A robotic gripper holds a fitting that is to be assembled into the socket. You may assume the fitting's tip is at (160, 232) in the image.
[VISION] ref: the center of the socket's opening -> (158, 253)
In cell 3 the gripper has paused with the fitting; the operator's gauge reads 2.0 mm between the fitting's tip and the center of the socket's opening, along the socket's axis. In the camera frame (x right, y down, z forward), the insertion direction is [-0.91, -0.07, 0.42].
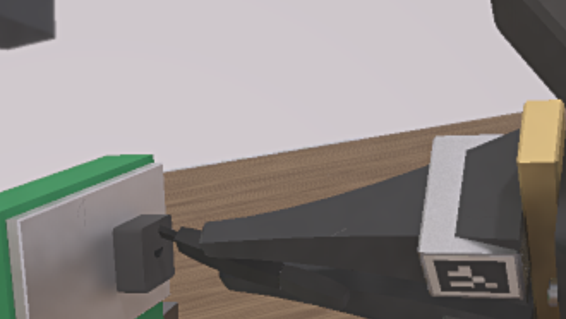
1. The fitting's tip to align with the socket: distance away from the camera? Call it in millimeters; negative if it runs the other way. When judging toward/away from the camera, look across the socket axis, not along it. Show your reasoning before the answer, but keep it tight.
Tip at (160, 232), socket at (158, 253)
Gap along the axis ≈ 2.0 mm
Pushed straight in, it lands at (152, 232)
Its miss has a component of 6.7 px toward the camera
Scale that way ≈ 1.74 px/mm
Offset = 6.7 / 1.74 = 3.9 mm
=> 3.9
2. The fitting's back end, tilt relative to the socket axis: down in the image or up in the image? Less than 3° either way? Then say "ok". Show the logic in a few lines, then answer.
Tip at (160, 232)
30 mm back along its center line: (288, 278)
If it were straight, that would be at (296, 233)
The difference has a component of 45.5 px down in the image
At about 4.9 px/mm, that's 45.5 / 4.9 = 9.3 mm
Its back end leans asin(9.3 / 30) = 18° that way, so its tip points up in the image
=> down
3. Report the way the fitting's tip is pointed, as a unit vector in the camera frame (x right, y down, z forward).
[-0.86, -0.37, 0.36]
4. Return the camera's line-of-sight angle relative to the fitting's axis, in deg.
69°
